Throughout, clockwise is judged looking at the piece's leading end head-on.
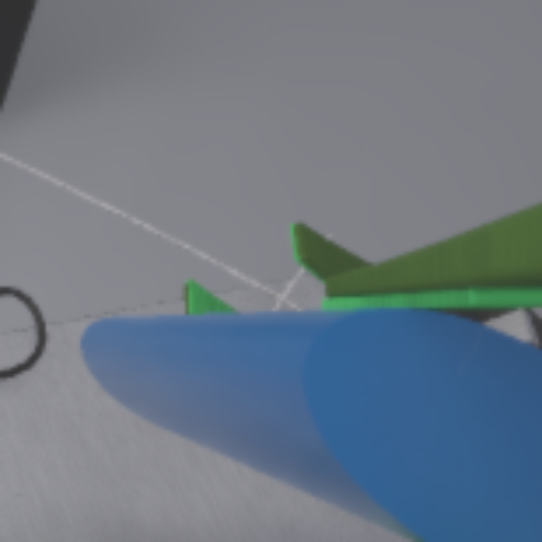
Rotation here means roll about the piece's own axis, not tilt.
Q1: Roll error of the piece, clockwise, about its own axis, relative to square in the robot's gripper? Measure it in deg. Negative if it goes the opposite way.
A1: -31

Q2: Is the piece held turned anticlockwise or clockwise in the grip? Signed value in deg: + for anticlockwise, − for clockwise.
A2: 31
